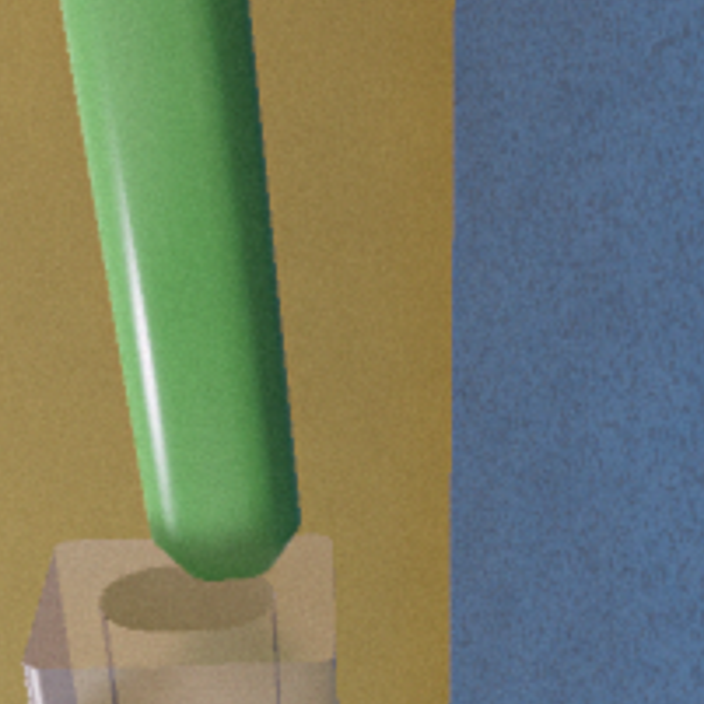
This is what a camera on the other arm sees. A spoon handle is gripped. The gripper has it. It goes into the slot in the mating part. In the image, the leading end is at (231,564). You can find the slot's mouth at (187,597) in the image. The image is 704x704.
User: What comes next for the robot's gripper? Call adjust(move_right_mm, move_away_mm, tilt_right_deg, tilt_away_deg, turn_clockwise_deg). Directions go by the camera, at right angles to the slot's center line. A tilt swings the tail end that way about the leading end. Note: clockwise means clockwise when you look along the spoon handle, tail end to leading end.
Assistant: adjust(-4.3, 0.8, 3, 1, 0)
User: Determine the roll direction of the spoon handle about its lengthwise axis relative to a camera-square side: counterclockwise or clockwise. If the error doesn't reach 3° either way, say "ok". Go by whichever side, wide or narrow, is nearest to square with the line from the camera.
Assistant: Clockwise
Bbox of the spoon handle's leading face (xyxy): [186, 548, 275, 581]
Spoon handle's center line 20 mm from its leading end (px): (203,361)
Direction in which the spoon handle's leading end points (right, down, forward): [0.06, 0.81, 0.59]
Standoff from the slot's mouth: 3.7 mm
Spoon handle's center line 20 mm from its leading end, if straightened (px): (216,359)
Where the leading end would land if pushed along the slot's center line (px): (233,598)
